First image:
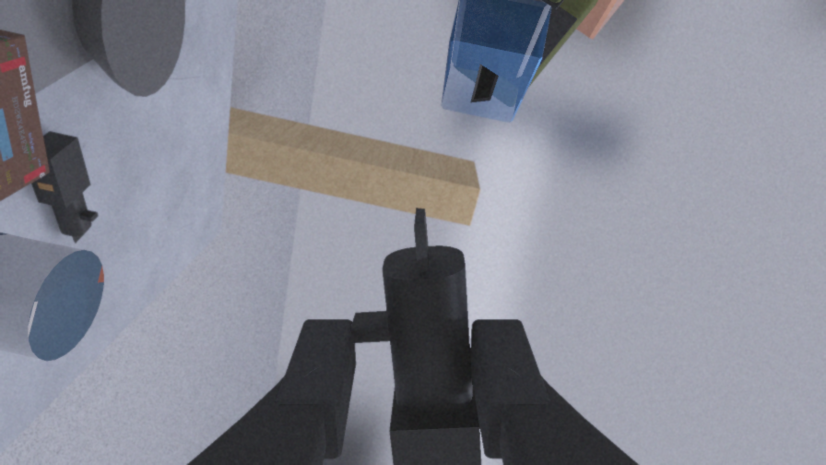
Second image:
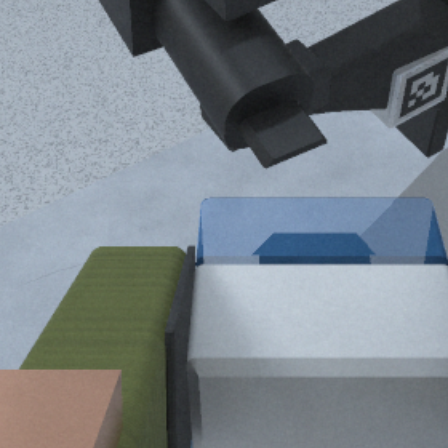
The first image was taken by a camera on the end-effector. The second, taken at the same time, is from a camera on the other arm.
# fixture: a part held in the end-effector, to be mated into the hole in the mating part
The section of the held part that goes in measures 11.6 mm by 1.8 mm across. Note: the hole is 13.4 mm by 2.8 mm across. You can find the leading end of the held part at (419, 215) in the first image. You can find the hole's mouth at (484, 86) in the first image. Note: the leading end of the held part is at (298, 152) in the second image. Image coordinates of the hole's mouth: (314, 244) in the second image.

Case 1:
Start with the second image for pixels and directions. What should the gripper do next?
Tilt the part's back end 27° right and 21° away from the camera, pivoting on its tip. Shift the part 1.3 mm right and 6.4 mm toward the camera. Then slide it straight in.
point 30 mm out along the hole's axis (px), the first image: (451, 241)
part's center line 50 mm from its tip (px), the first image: (438, 446)
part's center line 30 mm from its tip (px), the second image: (208, 26)
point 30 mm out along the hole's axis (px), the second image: (303, 104)
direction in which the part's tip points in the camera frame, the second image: [0.49, 0.69, -0.53]
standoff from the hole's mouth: 26.6 mm
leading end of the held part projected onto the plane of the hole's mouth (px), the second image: (306, 281)
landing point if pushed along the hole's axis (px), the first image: (450, 81)
